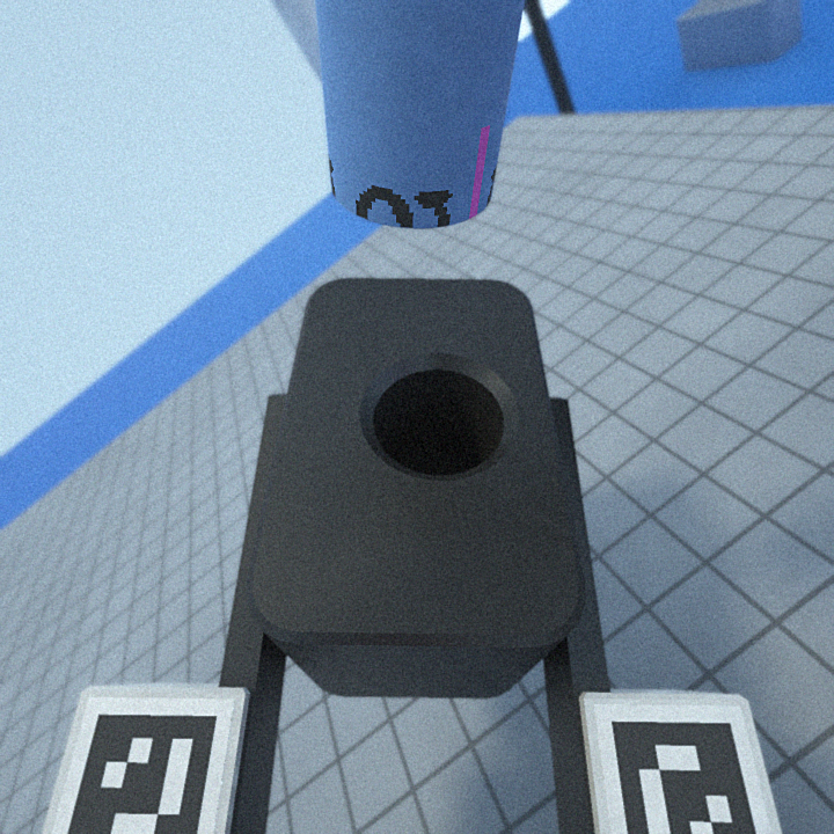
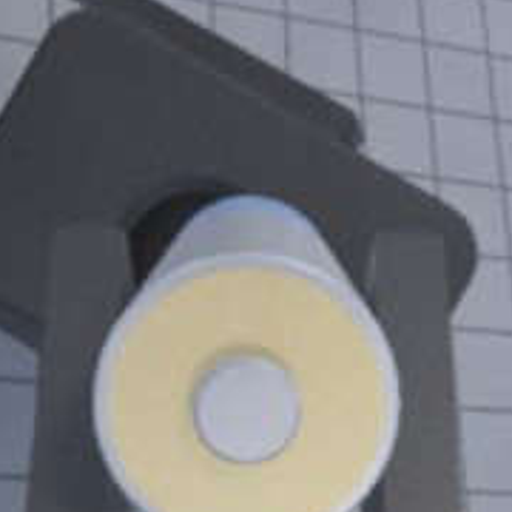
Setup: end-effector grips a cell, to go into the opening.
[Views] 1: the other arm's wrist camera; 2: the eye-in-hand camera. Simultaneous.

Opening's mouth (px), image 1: (439, 411)
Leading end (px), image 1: (411, 190)
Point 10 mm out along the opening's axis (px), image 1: (442, 355)
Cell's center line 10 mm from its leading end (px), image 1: (417, 56)
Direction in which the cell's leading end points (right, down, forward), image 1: [-0.05, 0.64, 0.77]
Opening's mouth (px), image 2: (196, 267)
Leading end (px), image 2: (249, 277)
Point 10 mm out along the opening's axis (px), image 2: (188, 271)
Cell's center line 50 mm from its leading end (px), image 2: (246, 406)
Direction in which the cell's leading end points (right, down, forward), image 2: [-0.03, -0.10, 0.99]
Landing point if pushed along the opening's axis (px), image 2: (256, 265)
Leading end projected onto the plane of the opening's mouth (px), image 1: (412, 376)

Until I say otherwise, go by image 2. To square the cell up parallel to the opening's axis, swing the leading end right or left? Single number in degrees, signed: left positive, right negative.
-2

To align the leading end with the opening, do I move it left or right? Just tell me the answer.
Left

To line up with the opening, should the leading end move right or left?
Left

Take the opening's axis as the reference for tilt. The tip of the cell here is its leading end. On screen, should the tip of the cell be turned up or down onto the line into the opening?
down

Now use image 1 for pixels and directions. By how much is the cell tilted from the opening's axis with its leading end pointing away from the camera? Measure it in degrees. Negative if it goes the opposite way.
-4

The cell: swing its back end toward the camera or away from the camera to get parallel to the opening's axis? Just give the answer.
Toward
